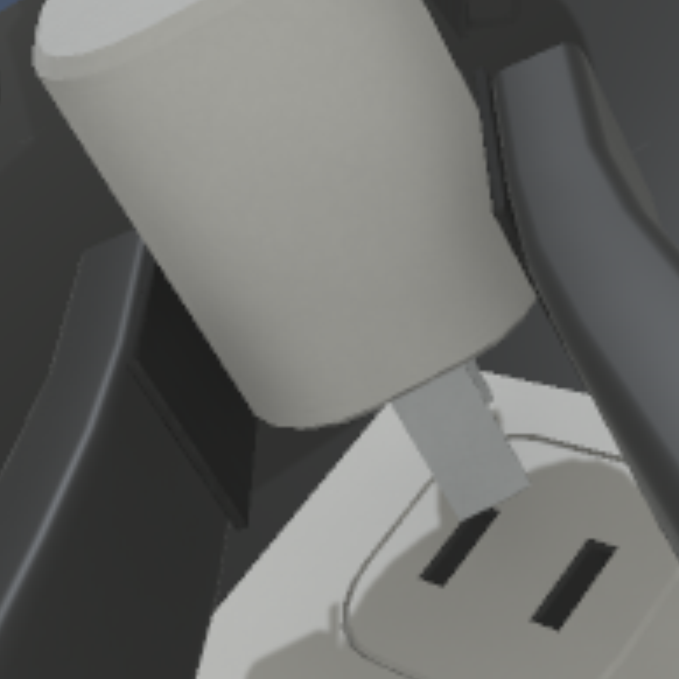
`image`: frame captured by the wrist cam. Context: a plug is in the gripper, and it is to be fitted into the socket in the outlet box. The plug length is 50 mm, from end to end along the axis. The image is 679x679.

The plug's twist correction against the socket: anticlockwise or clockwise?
The twist correction is anticlockwise.
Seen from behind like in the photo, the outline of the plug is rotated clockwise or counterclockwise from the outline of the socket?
clockwise
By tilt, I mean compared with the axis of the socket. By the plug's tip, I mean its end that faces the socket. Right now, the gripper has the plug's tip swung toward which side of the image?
Left
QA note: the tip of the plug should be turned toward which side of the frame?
Right
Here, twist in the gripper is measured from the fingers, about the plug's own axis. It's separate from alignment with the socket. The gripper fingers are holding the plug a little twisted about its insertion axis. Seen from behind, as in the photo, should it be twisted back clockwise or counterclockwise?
Clockwise
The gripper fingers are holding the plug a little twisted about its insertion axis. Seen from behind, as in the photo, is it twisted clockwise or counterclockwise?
Counterclockwise
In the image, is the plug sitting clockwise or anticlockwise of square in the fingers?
anticlockwise
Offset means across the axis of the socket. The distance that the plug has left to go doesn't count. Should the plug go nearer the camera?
Yes
